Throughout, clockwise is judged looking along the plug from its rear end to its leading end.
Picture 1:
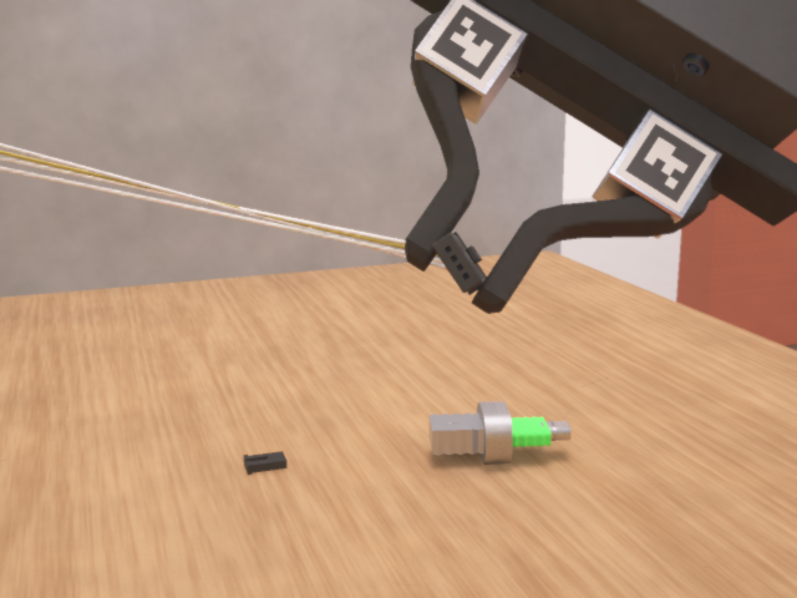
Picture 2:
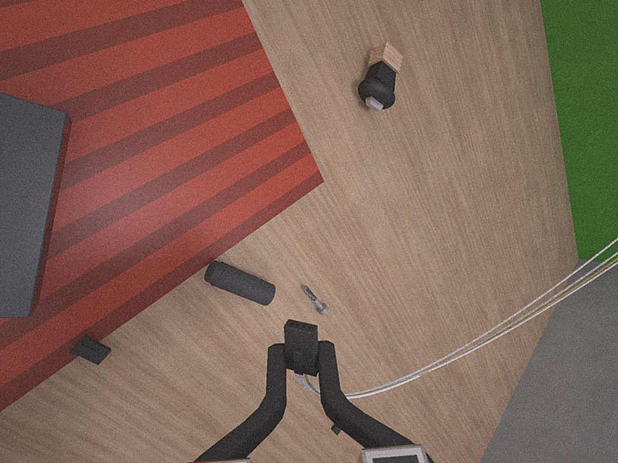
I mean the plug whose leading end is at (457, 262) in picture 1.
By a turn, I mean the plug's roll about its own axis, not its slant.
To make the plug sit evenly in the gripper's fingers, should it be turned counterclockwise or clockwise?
clockwise
